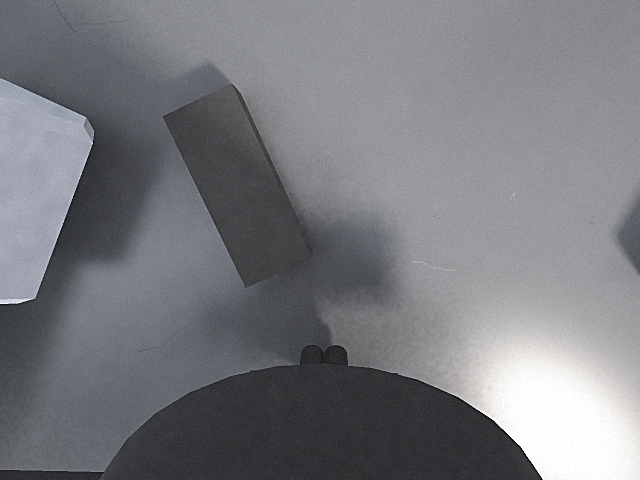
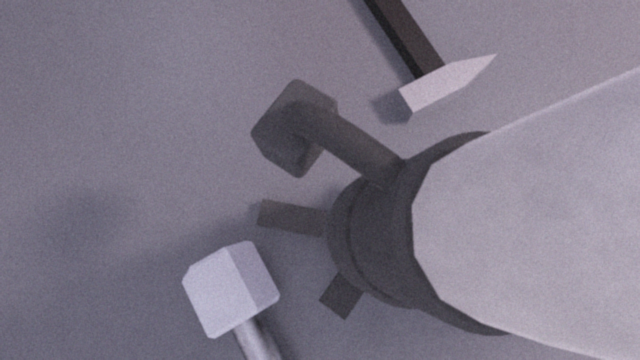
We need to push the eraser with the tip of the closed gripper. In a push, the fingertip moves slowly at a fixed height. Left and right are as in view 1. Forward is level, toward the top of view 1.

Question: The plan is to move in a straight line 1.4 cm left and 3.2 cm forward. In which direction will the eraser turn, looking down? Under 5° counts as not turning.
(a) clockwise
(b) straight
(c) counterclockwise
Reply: b

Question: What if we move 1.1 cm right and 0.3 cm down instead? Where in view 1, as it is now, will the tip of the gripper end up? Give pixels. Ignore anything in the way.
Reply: (358, 357)

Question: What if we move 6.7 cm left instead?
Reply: (100, 360)
